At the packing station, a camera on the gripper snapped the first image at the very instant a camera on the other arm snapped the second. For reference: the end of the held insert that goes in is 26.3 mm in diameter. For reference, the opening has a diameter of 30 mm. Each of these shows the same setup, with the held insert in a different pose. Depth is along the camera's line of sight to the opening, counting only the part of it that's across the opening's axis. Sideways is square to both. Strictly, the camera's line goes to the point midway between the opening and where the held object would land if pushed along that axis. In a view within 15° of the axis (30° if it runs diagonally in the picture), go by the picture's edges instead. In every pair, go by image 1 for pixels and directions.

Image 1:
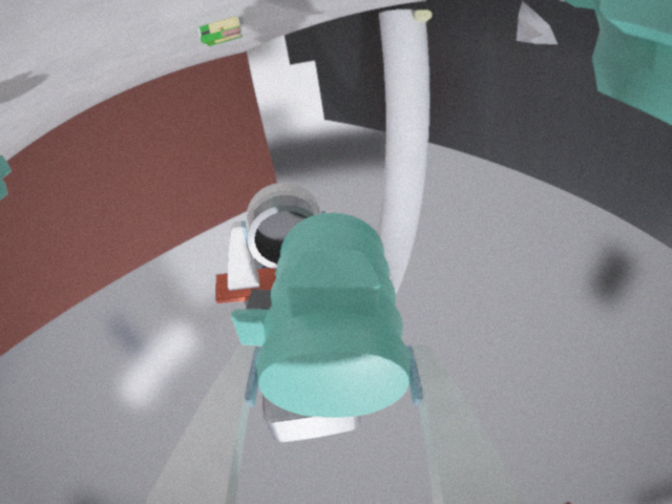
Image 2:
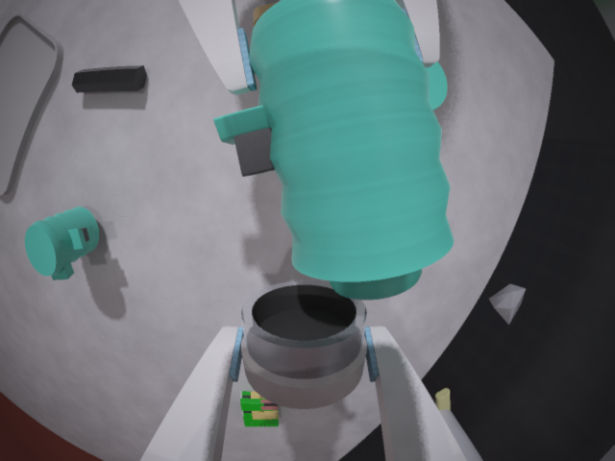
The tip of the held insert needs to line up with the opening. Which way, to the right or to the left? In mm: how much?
Left, 19.9 mm

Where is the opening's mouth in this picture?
x=286, y=239

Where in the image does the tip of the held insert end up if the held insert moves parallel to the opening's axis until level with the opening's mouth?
x=328, y=234

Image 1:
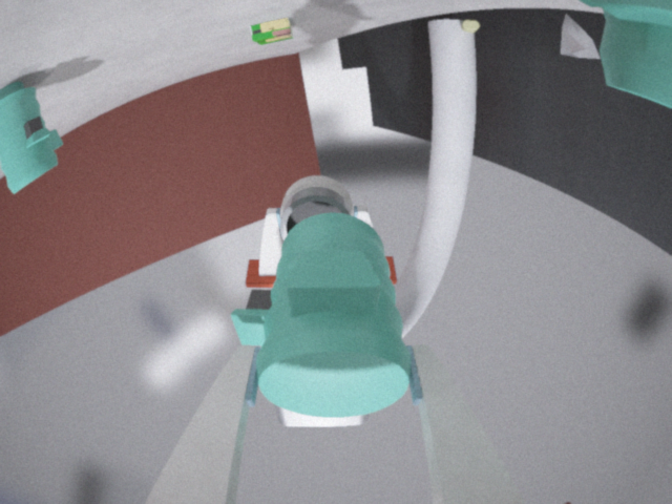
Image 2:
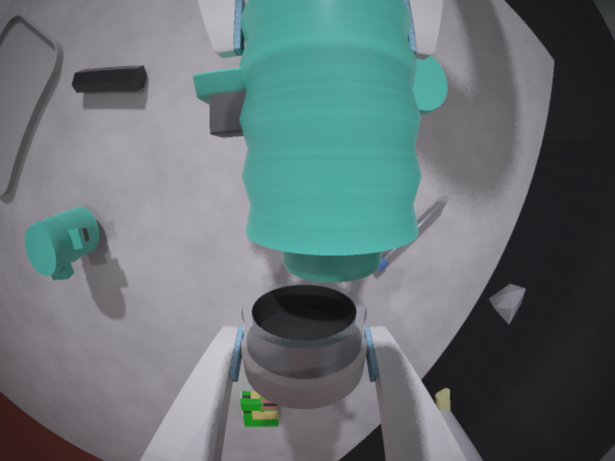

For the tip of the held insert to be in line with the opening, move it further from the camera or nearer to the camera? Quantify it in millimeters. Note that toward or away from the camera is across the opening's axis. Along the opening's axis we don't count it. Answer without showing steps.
Nearer, 0.2 mm

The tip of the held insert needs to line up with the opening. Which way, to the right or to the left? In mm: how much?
Left, 7.3 mm

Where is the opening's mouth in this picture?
x=316, y=229

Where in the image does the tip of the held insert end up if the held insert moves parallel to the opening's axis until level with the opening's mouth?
x=331, y=229

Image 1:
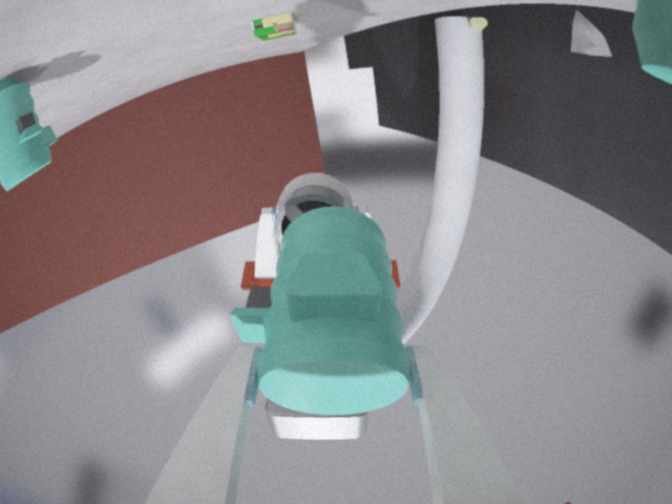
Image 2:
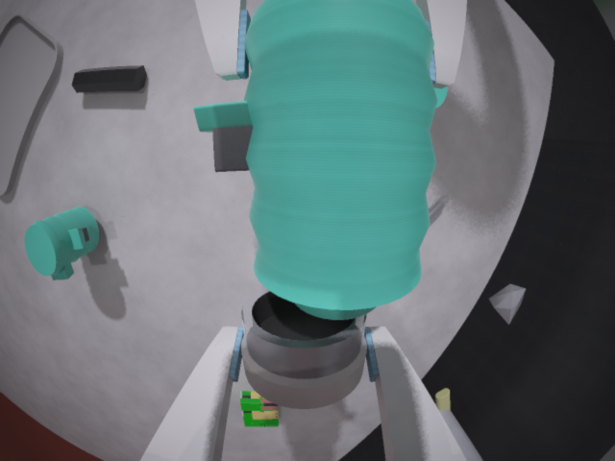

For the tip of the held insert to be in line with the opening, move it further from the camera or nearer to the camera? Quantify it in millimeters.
Nearer, 0.1 mm

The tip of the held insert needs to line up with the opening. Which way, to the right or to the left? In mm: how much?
Left, 9.0 mm

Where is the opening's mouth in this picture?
x=313, y=230

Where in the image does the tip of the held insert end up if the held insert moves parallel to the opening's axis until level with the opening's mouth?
x=333, y=231

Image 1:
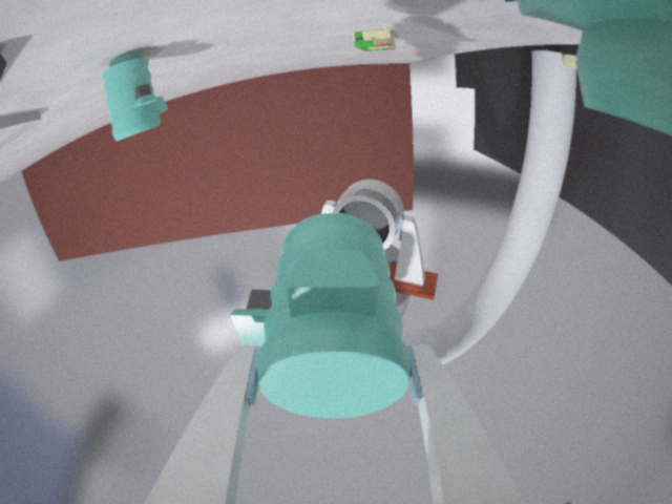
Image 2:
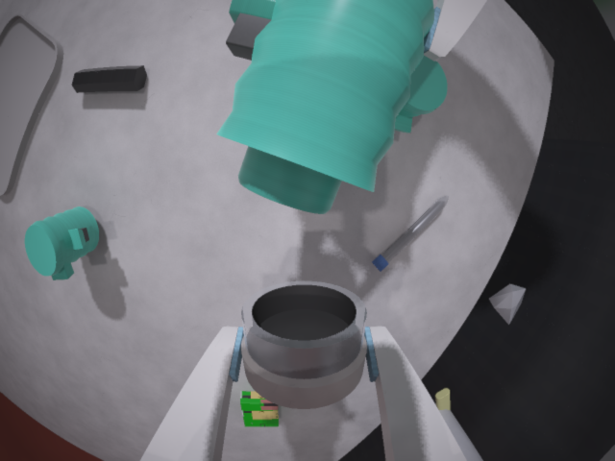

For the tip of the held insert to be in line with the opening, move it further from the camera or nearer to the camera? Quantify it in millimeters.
Further, 2.4 mm

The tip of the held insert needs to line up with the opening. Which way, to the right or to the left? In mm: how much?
Right, 7.2 mm

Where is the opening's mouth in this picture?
x=362, y=226

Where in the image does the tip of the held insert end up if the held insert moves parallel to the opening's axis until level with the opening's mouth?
x=353, y=216

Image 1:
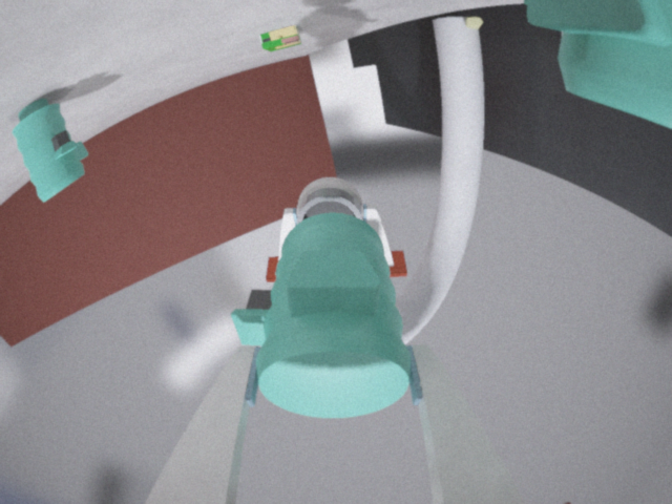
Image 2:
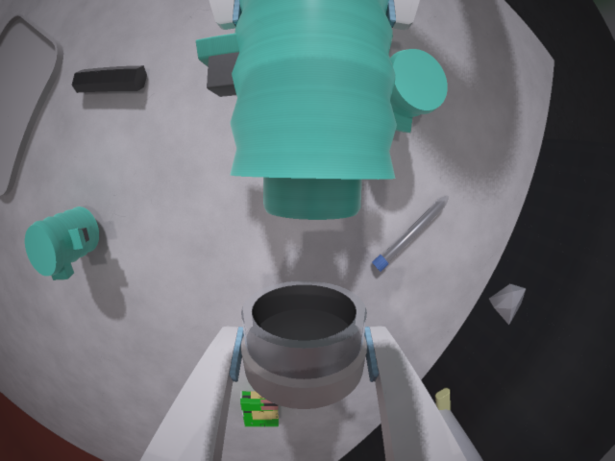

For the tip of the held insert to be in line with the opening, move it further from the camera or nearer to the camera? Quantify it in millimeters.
Further, 5.9 mm

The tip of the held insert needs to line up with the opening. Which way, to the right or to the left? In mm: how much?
Left, 1.7 mm

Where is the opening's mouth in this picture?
x=329, y=226

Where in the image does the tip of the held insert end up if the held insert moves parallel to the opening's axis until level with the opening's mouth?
x=333, y=216
